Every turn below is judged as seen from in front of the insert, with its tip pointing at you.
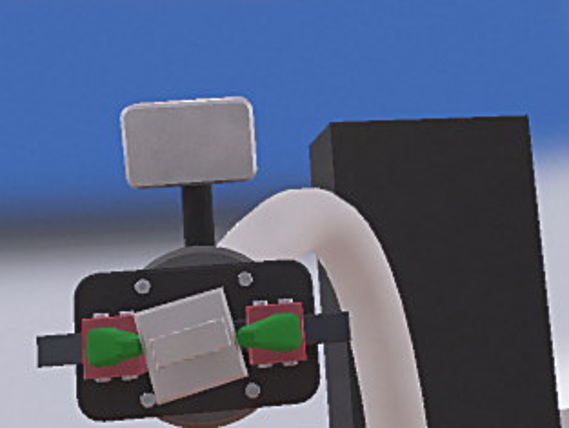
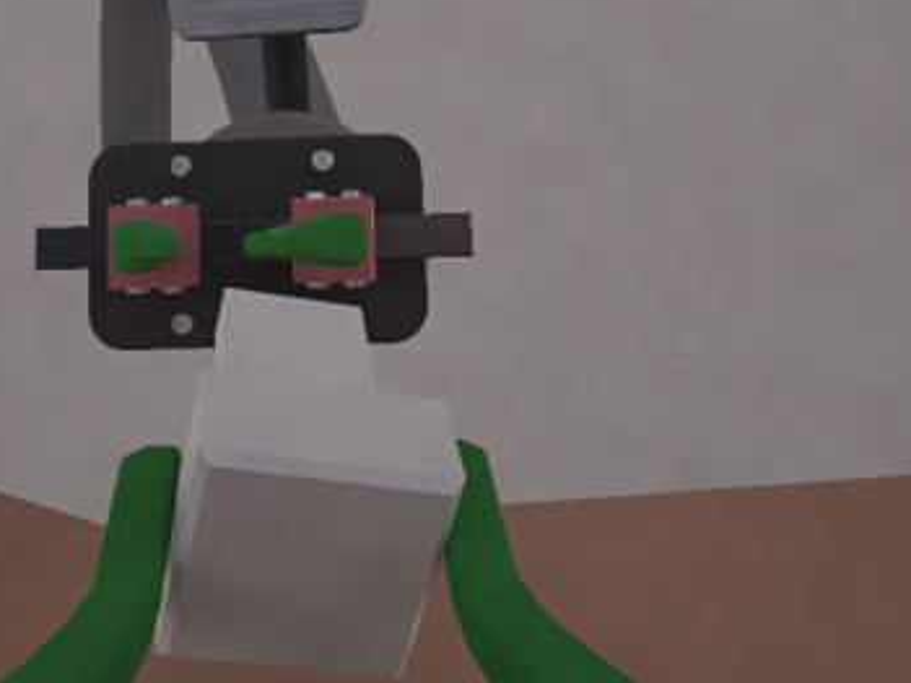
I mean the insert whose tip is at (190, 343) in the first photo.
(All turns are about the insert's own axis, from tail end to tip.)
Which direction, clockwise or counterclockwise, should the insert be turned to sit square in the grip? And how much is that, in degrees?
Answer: 13° clockwise
